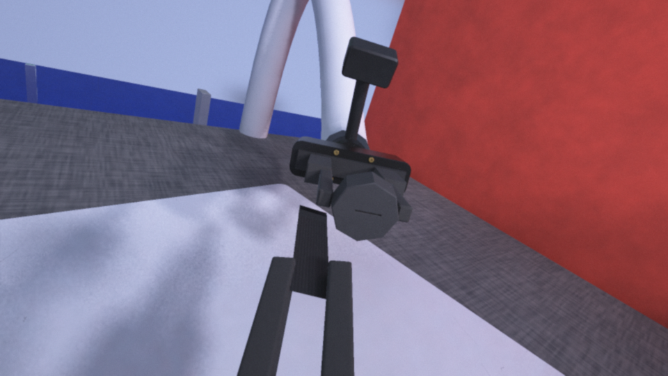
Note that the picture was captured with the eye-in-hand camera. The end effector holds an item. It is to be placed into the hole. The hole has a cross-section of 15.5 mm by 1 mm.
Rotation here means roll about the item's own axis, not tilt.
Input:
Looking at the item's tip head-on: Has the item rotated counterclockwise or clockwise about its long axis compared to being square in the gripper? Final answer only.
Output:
Counterclockwise

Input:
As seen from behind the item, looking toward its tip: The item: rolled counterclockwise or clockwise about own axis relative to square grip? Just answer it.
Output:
Clockwise

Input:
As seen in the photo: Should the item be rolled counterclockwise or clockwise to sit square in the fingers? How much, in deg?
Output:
Counterclockwise, 18°

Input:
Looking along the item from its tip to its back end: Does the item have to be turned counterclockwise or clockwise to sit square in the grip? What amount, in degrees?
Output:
Clockwise, 18°
